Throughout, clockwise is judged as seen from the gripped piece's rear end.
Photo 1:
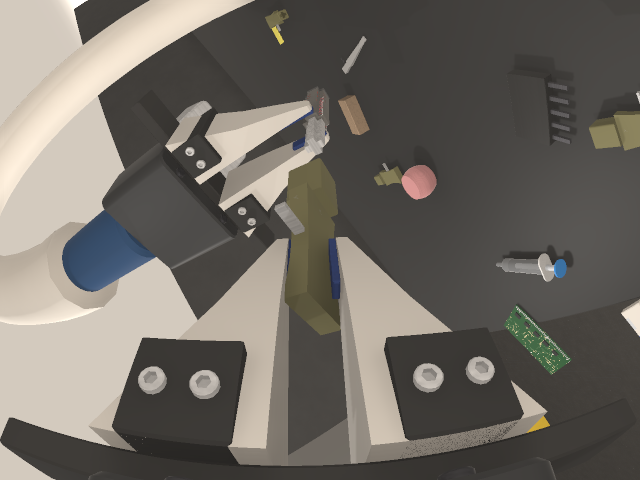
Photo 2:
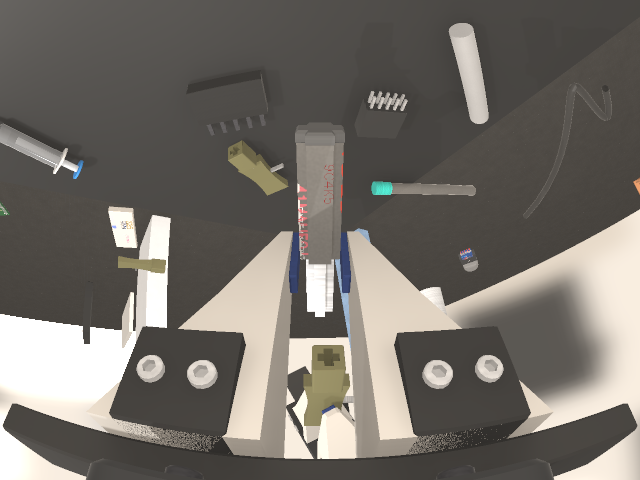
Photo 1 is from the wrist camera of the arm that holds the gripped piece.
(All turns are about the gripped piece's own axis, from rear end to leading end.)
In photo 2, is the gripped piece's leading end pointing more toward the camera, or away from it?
toward
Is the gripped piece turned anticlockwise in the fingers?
yes
